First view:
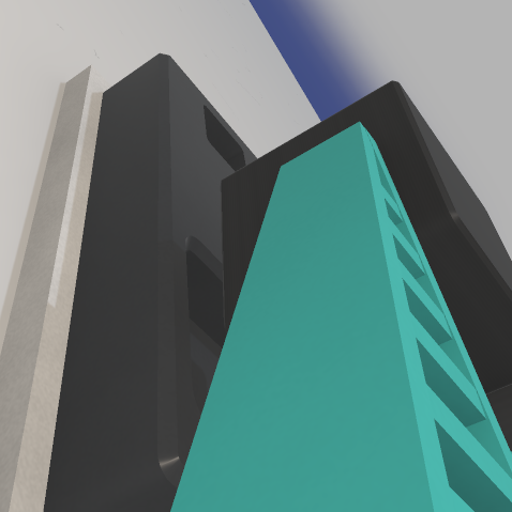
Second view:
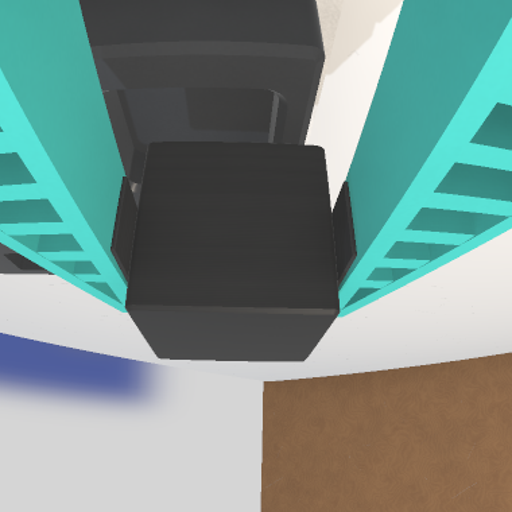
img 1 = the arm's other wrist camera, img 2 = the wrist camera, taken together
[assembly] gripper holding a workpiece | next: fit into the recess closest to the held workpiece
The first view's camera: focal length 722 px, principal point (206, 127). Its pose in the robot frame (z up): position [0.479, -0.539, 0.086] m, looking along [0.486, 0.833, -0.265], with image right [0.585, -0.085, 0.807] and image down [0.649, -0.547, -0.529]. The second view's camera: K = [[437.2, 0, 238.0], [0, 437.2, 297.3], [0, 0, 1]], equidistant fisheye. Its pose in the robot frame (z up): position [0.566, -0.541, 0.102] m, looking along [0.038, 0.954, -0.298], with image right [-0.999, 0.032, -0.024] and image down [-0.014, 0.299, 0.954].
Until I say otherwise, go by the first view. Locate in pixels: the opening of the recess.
(259, 373)
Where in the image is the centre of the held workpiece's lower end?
(280, 307)
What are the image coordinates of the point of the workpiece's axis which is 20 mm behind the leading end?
(378, 259)
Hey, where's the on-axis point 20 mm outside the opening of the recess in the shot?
(349, 325)
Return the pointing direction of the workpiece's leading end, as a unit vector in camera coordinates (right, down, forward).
[-0.80, 0.50, 0.33]
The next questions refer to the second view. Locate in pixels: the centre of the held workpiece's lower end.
(235, 190)
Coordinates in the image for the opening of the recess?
(192, 148)
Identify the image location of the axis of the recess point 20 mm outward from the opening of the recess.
(186, 216)
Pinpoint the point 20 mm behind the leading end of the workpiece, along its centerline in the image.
(233, 264)
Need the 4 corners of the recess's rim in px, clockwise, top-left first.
(95, 97), (280, 96), (266, 191), (129, 189)
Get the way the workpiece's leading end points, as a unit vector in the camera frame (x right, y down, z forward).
[0.02, -0.93, 0.36]
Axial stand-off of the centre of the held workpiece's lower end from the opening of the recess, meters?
0.0123 m
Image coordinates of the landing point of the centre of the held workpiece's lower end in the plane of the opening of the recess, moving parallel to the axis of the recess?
(236, 150)
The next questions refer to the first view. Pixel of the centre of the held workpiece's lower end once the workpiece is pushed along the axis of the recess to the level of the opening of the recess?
(225, 338)
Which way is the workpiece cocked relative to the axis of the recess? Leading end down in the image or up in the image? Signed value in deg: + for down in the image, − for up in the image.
-2.5
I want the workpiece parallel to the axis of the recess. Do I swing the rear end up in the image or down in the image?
Up
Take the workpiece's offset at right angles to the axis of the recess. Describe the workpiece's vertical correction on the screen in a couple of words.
Move it down
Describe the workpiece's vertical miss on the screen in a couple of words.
Too far up
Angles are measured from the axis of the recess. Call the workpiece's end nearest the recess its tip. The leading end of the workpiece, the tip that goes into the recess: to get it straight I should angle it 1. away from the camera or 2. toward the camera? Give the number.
2
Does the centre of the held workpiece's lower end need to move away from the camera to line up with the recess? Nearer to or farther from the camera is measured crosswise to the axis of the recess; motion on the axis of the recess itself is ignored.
Yes
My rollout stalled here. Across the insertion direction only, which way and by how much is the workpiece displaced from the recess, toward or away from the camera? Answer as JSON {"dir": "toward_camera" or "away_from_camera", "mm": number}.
{"dir": "toward_camera", "mm": 7.7}
